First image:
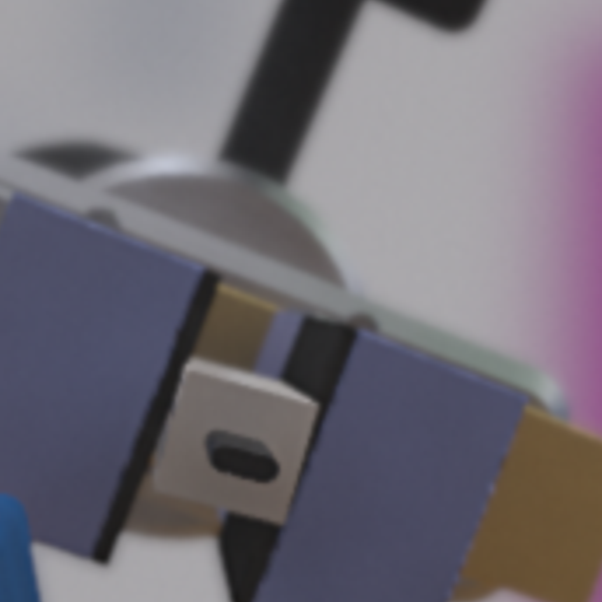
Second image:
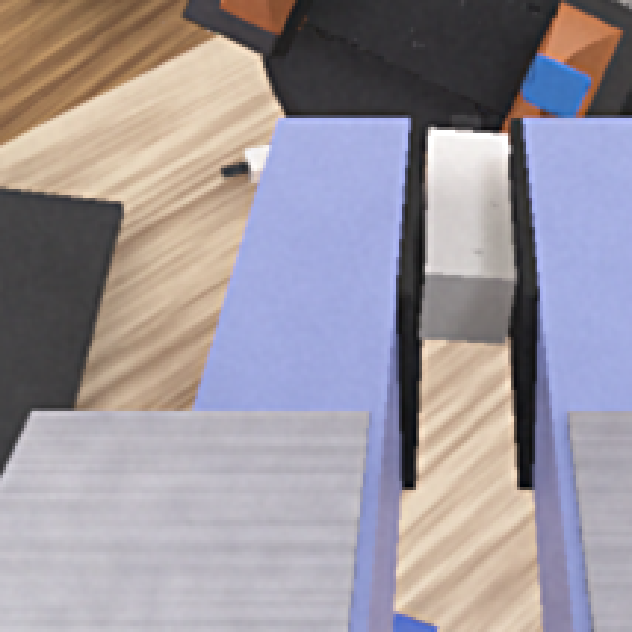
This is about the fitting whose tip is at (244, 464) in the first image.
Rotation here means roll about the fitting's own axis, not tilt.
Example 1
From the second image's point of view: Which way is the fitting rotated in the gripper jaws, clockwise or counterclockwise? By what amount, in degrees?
5° clockwise
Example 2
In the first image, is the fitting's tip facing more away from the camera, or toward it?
Toward
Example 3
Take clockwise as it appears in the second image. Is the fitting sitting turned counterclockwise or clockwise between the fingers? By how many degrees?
5° clockwise
